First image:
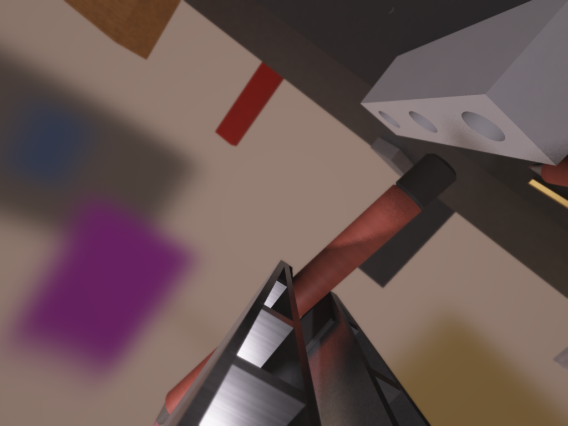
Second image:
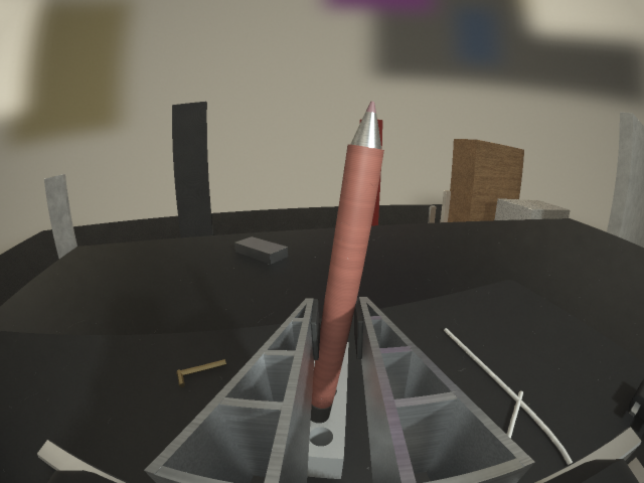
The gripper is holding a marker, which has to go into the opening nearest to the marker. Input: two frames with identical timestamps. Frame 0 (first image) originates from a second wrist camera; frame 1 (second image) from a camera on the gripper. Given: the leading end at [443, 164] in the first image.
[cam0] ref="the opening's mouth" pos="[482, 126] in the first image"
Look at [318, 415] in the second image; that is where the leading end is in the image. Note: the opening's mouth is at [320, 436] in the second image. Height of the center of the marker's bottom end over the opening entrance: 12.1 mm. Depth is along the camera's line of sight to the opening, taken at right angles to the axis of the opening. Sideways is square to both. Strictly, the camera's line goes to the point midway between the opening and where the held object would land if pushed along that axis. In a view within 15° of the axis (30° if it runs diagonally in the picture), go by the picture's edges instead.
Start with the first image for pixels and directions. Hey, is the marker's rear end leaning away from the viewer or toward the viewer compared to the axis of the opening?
Toward
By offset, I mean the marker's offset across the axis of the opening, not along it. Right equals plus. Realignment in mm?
1 mm
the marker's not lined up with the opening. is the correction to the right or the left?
to the right
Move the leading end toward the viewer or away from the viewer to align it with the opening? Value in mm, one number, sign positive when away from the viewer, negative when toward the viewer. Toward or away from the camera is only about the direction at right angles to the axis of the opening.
-6
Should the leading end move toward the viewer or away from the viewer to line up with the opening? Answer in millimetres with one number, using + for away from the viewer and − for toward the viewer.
-6
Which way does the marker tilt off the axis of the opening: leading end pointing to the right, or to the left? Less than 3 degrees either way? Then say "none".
Right
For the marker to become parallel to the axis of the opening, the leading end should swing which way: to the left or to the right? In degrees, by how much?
Left, 6 degrees
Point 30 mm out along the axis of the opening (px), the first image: [403, 214]
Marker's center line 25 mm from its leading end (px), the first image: [377, 223]
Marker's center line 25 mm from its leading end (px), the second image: [324, 383]
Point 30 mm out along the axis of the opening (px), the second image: [320, 402]
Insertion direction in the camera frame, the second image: [-0.01, 0.94, 0.33]
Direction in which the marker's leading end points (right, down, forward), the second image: [-0.13, 0.93, 0.33]
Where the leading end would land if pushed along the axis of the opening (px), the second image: [318, 428]
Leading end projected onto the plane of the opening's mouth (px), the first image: [474, 130]
